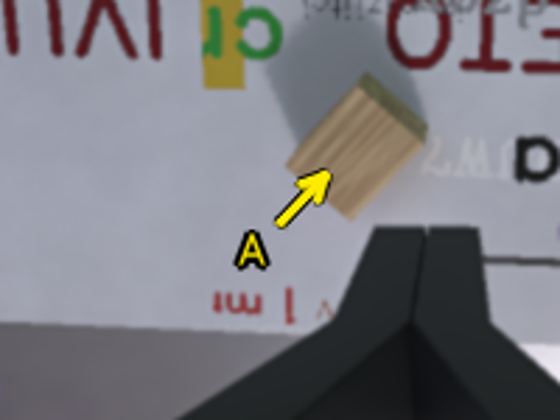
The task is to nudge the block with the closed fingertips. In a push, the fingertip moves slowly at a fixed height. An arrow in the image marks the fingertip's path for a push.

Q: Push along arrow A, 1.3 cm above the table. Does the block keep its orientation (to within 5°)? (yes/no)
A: yes
